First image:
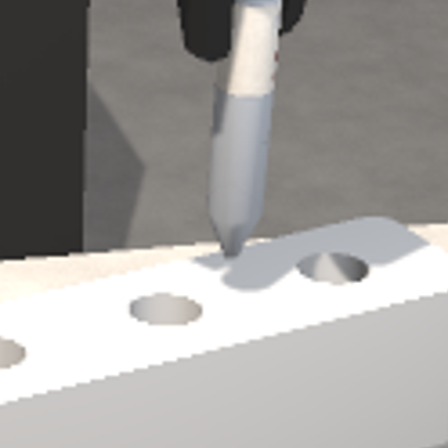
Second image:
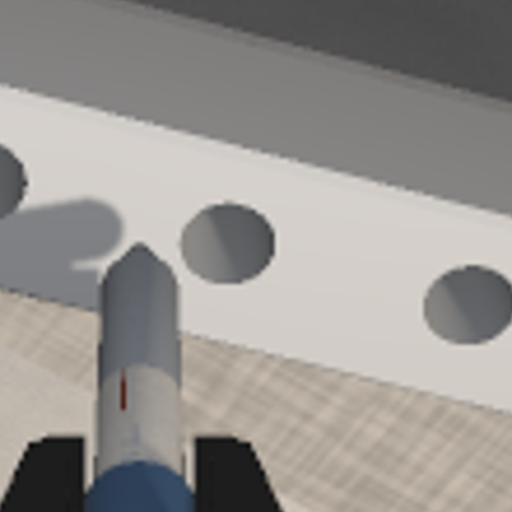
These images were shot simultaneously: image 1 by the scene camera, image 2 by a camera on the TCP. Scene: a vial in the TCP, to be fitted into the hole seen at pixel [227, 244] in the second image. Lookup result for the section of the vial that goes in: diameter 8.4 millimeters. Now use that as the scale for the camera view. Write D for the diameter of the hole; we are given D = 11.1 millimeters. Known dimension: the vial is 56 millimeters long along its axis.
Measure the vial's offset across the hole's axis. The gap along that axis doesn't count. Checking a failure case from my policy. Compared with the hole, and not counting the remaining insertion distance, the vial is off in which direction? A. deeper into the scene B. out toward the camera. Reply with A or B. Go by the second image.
B
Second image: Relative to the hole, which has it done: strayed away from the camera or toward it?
toward
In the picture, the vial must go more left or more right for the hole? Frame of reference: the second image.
More right
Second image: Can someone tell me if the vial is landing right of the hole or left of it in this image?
It's landing left of it.
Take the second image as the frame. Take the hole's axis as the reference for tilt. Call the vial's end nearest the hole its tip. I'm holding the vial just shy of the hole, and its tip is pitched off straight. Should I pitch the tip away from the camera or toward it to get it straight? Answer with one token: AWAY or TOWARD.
TOWARD
